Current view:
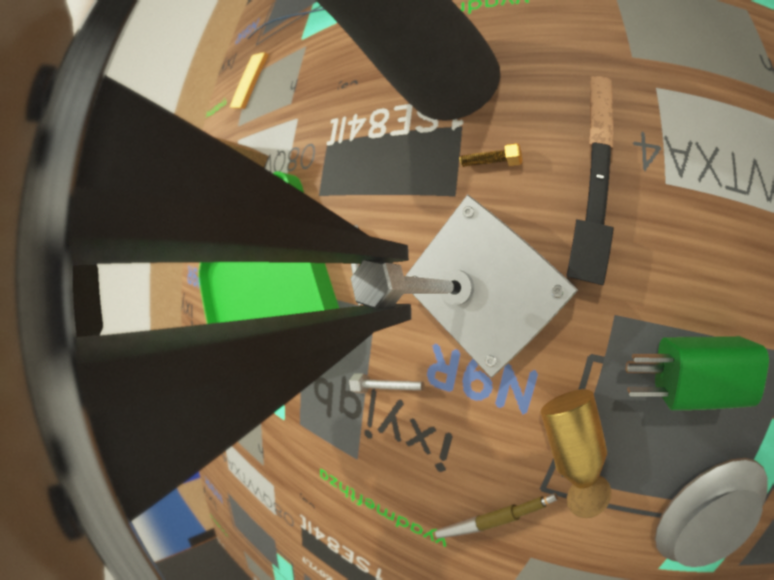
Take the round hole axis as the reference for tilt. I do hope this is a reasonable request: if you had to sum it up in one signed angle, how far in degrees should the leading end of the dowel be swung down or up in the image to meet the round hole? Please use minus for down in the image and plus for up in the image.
+2°
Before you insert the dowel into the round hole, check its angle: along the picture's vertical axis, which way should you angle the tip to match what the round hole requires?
Up
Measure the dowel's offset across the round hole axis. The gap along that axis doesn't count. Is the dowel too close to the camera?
Yes.
